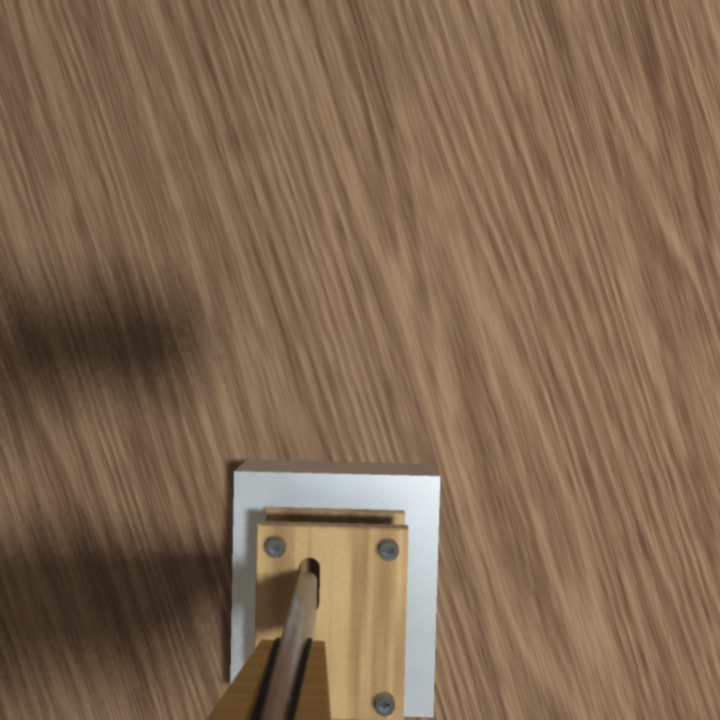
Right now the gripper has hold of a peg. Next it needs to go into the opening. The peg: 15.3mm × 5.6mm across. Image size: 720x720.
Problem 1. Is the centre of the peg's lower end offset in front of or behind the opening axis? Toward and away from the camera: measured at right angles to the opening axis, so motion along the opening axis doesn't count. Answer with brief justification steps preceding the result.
Tip at (307,596), opening at (309,585)
Gap along the axis ≈ 1.3 mm
Pushed straight in, it lands at (307,593)
Its miss has a component of 8.4 px away from the viewer
Scale that way ≈ 3.57 px/mm
Offset = 8.4 / 3.57 = 2.4 mm
Answer: behind

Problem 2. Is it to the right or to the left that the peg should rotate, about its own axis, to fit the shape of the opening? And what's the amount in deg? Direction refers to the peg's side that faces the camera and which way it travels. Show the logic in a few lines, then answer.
Across its tip, its midline runs from (300,596) to (313,596)
Matched to the opening, that would run from (300,596) to (313,596)
So it's rolled about 0°
Answer: 0°

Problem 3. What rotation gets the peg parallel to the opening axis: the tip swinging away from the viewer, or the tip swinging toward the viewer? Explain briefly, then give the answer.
If it were straight, the peg would be seen about 32° from end-on
It's seen about 33° from end-on
Its back end leans 33 - 32 = 1° away from the viewer, so its tip points toward the viewer
Answer: away

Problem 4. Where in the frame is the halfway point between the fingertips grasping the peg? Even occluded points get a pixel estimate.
(294,652)

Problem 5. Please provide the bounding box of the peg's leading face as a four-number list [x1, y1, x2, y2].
[300, 573, 313, 619]

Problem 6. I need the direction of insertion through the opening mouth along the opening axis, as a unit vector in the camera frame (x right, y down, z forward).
[0.00, -0.02, 1.00]

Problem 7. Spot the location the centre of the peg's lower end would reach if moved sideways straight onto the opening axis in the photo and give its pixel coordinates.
(308,588)
